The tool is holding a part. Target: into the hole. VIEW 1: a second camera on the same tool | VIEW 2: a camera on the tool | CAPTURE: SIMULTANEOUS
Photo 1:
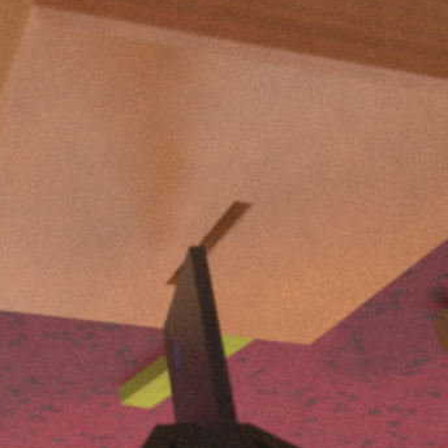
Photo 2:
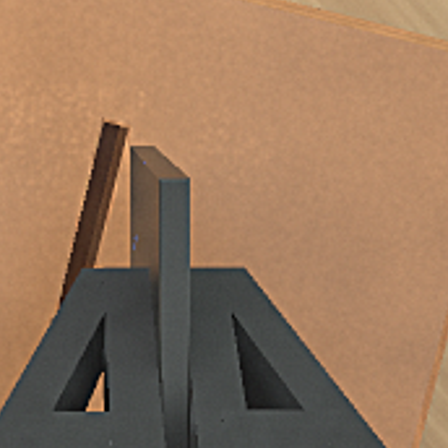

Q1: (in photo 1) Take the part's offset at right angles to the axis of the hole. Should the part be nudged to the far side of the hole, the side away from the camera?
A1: Yes

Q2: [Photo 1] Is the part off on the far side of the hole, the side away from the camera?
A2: No

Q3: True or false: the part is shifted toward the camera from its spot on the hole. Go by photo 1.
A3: True

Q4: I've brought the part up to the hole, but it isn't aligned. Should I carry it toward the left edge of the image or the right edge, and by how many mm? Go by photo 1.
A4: The right edge, 4.2 mm

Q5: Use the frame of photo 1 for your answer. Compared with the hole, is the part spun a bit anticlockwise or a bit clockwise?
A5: anticlockwise
